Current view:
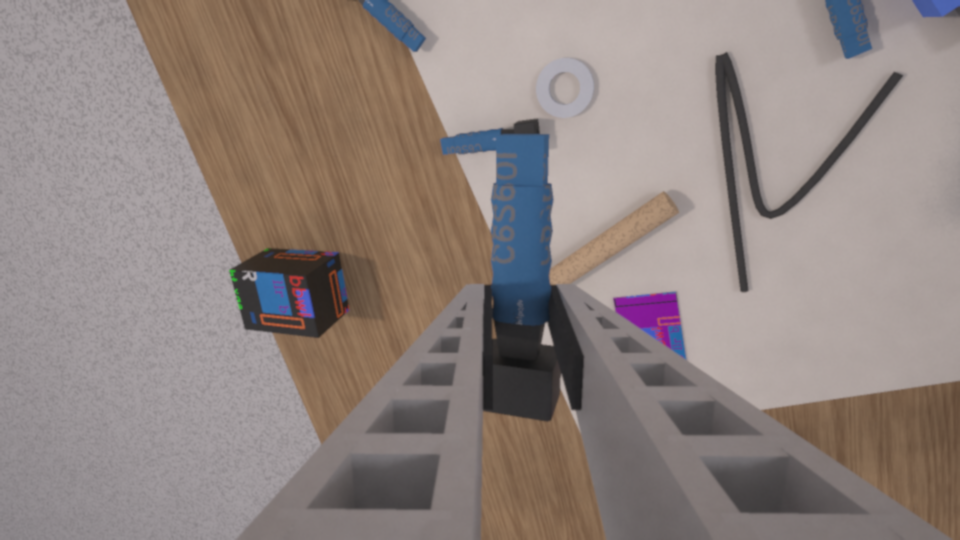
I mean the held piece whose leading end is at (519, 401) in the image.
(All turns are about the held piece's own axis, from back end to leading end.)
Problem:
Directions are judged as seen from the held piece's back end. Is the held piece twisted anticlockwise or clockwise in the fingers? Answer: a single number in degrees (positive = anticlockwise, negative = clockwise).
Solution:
-16.4
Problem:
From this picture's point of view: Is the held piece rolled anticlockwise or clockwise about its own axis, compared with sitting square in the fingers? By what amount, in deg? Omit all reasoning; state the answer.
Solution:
clockwise, 16.4°
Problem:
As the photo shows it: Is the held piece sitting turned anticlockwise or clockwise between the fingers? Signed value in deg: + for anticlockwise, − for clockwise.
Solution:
-16.4
